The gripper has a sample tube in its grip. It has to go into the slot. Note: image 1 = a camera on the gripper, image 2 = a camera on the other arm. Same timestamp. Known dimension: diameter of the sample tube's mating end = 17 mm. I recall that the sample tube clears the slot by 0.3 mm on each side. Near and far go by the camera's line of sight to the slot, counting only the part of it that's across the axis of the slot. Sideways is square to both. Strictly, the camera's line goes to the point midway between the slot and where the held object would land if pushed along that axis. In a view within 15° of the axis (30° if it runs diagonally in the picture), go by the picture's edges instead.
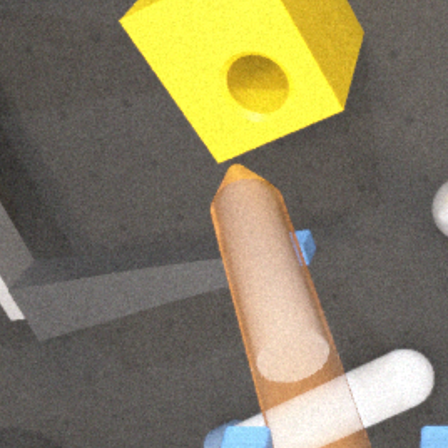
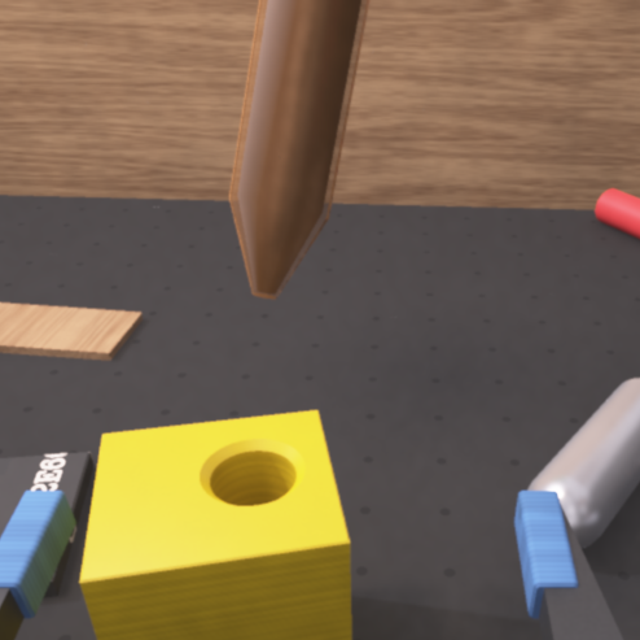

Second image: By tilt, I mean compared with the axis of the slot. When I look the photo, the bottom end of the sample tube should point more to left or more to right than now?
right

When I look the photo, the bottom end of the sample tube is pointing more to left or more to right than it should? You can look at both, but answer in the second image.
left

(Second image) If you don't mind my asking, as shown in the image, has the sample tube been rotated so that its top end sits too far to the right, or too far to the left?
Its top end sits 14° too far to the right.

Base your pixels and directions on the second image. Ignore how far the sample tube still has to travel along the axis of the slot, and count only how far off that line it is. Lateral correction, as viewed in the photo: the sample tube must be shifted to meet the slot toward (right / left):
Left

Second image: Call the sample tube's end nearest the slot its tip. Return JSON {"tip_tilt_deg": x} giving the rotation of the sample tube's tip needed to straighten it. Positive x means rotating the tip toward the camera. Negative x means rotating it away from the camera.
{"tip_tilt_deg": -17}
